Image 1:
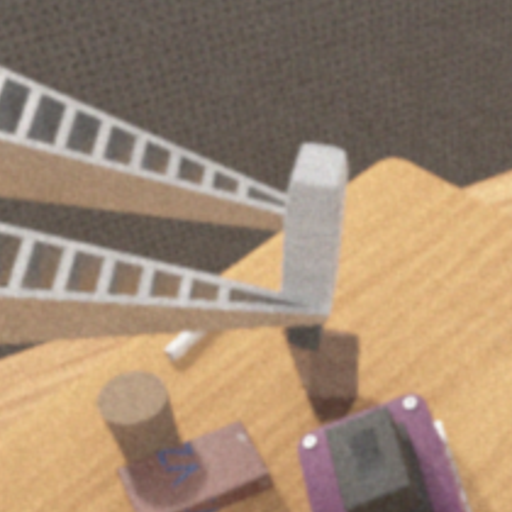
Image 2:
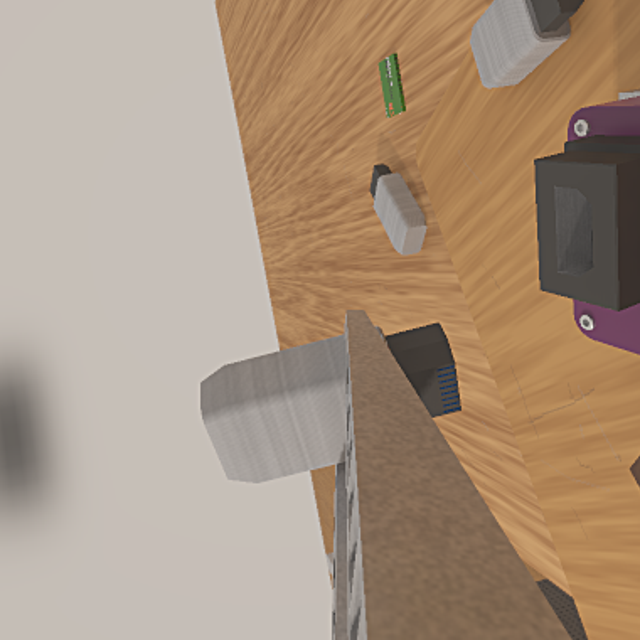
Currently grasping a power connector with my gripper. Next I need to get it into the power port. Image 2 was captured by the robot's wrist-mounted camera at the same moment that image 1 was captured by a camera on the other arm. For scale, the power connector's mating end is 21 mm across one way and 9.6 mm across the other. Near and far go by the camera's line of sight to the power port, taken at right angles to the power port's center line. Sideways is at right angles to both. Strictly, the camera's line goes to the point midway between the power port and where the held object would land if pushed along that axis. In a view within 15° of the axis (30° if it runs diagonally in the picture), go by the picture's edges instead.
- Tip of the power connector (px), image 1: [306, 329]
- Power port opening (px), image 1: [366, 456]
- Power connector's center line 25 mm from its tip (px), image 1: [312, 258]
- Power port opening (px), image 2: [573, 233]
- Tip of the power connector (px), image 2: [451, 371]
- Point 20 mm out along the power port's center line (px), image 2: [512, 252]
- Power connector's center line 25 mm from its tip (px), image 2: [340, 399]
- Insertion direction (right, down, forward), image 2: [0.88, -0.22, 0.42]
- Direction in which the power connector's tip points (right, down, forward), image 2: [0.97, -0.26, -0.04]
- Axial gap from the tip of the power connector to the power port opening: 0.040 m
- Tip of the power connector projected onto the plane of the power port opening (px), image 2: [578, 321]
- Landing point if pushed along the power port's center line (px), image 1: [350, 406]
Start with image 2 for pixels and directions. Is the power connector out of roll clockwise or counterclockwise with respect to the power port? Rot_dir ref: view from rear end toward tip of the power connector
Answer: Clockwise
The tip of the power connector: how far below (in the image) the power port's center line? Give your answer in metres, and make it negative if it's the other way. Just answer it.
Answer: 0.020
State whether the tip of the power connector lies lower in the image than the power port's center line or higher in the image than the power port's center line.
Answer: Lower
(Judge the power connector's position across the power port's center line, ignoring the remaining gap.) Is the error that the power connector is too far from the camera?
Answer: Yes
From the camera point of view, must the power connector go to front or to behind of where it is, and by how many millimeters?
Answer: To front, 10 mm
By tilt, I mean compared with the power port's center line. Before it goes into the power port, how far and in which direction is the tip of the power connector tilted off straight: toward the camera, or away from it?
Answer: 27° toward the camera
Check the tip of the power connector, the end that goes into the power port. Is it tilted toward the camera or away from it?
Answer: Toward the camera
